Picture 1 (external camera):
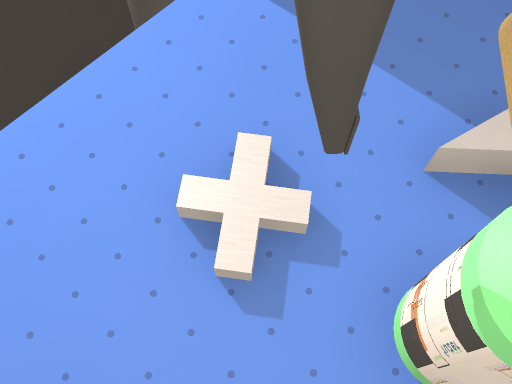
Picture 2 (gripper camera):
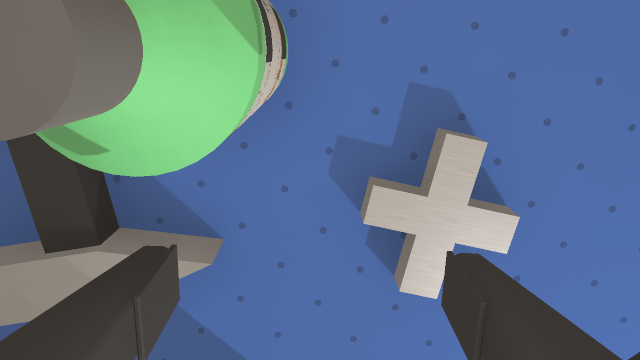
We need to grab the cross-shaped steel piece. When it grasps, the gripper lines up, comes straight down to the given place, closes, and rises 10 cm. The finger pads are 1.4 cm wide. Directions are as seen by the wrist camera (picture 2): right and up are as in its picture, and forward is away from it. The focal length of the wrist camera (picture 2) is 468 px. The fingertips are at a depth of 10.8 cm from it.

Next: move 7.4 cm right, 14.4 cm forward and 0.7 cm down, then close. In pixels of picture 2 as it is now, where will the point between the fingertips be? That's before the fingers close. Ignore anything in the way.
(453, 233)

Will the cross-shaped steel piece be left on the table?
Yes

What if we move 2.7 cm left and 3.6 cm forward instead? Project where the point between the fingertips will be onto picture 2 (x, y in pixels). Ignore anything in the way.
(226, 251)

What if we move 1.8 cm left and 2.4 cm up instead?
(233, 171)

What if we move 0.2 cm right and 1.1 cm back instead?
(322, 285)

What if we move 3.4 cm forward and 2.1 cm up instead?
(313, 183)

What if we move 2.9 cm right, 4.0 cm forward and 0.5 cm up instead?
(404, 233)

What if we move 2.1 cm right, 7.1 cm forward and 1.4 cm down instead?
(370, 275)

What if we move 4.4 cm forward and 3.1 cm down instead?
(314, 342)

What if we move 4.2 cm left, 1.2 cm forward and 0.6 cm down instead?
(150, 289)
